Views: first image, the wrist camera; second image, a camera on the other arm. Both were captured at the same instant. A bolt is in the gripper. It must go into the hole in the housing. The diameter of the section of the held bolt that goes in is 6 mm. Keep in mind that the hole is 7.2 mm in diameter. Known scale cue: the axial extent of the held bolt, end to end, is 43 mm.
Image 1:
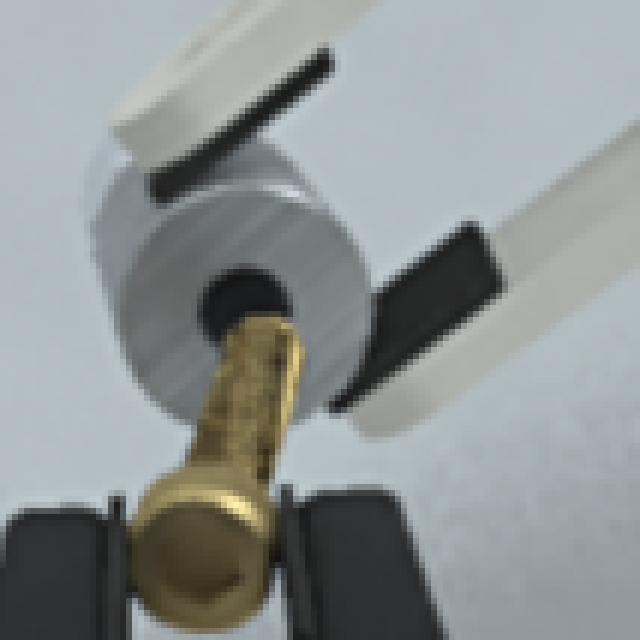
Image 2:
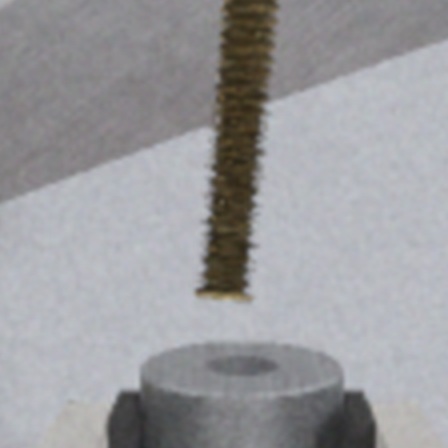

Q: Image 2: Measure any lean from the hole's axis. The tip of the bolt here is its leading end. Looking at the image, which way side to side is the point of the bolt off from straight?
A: Left

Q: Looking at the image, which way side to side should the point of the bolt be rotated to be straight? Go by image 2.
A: Right

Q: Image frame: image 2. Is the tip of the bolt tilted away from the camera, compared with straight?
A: No

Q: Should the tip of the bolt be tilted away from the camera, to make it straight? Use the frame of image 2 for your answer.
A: Yes

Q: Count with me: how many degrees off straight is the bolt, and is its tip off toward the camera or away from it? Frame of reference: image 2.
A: 12 degrees, toward the camera.

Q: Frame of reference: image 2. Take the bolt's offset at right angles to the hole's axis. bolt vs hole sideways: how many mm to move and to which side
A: 1.8 mm, right

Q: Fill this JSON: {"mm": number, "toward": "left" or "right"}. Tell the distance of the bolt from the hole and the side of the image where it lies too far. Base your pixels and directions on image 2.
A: {"mm": 1.8, "toward": "left"}

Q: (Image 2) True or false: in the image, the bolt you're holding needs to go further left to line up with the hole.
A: False
